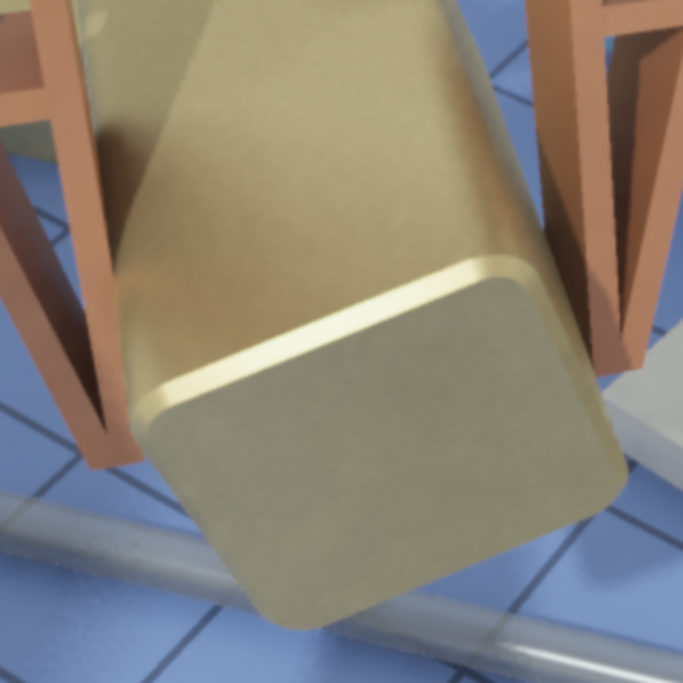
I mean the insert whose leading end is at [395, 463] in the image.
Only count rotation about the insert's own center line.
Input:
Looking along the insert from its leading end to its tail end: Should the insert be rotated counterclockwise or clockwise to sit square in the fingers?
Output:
Clockwise
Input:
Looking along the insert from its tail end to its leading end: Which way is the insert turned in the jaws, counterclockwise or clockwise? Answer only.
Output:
Clockwise
